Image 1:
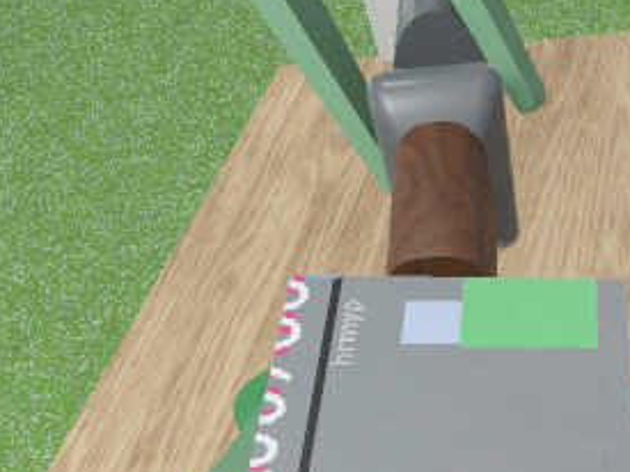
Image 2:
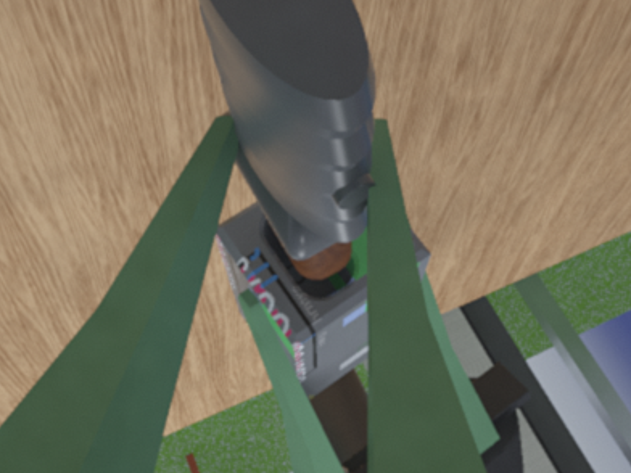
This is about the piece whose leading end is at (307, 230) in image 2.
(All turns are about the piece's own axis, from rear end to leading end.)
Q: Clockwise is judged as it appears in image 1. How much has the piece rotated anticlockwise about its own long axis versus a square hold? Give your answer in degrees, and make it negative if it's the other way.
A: -32

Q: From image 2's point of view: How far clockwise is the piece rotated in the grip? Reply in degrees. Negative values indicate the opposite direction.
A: -32

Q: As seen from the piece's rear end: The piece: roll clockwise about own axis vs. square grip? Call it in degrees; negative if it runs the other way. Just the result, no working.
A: -32
